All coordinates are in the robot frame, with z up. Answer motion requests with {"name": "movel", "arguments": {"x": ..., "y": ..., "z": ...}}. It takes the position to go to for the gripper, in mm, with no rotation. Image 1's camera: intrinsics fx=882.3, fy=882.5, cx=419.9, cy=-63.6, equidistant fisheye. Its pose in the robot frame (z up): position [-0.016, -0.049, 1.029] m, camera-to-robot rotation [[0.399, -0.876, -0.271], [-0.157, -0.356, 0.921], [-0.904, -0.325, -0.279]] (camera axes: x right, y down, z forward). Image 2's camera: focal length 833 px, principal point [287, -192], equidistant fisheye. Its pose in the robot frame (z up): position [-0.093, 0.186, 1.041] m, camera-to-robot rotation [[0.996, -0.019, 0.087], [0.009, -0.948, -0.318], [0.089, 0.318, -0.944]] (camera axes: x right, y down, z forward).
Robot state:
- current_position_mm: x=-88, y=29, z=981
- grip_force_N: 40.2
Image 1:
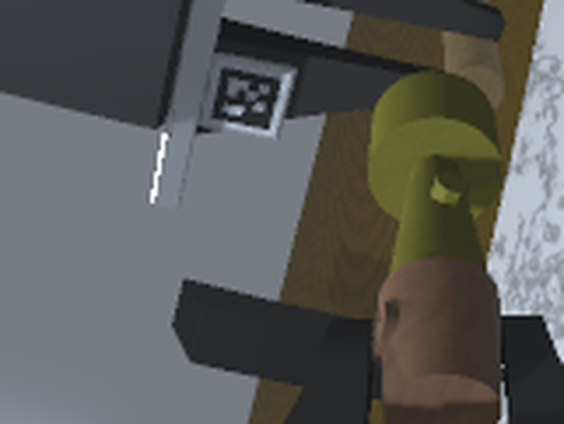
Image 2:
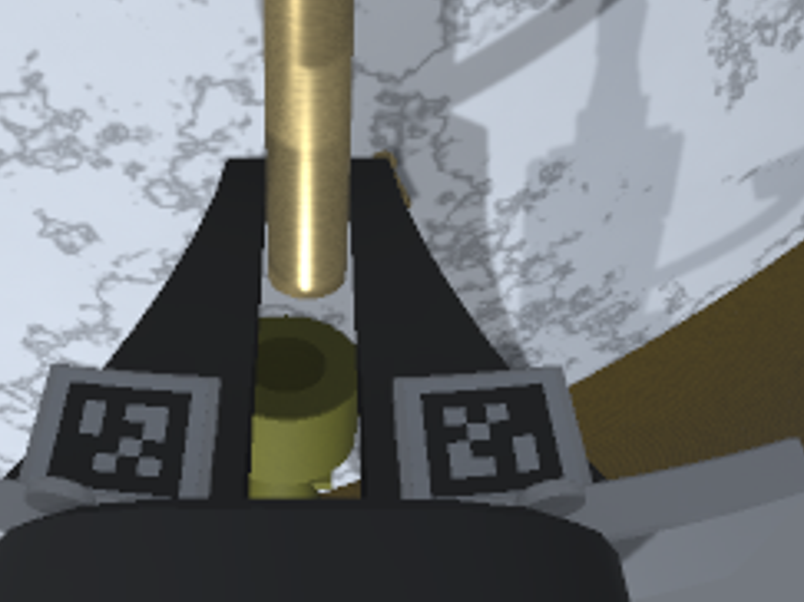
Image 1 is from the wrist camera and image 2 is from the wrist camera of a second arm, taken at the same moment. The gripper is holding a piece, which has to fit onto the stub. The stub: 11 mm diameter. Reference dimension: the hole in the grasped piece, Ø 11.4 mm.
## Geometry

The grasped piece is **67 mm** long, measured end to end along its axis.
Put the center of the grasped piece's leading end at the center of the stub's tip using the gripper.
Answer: {"name": "movel", "arguments": {"x": -84, "y": 38, "z": 972}}
